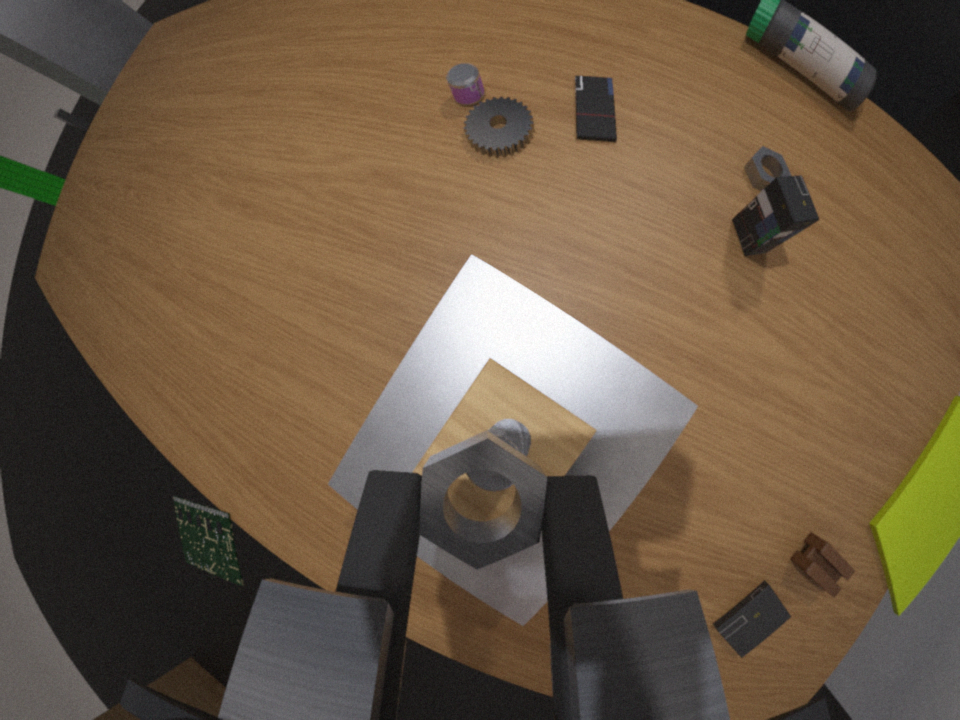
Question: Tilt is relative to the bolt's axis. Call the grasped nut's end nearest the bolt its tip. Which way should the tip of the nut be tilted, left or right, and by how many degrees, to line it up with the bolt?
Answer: Right, 11 degrees
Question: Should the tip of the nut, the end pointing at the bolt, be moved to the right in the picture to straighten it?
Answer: Yes
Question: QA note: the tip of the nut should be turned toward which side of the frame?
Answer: Right
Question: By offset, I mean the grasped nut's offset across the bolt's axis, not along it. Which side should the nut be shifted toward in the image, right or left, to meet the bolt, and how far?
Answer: Right, 1.0 mm
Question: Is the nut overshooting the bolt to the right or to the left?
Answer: left
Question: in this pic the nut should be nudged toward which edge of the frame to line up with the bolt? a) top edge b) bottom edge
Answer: a
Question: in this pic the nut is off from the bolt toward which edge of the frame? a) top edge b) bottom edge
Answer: b
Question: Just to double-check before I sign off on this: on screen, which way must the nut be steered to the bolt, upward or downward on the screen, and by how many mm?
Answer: Upward, 4.2 mm
